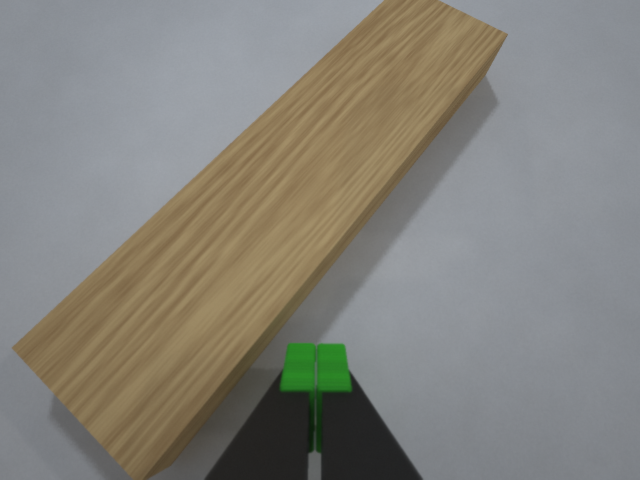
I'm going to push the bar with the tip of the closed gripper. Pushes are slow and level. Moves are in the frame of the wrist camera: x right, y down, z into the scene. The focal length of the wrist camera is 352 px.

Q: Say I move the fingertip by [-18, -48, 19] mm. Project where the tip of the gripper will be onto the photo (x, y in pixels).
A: [257, 187]

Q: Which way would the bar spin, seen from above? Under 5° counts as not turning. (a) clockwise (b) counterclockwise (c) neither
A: a

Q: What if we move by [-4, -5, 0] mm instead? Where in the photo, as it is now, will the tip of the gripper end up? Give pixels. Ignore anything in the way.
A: [301, 351]

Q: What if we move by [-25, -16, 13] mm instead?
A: [228, 298]

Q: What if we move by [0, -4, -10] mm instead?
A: [315, 370]
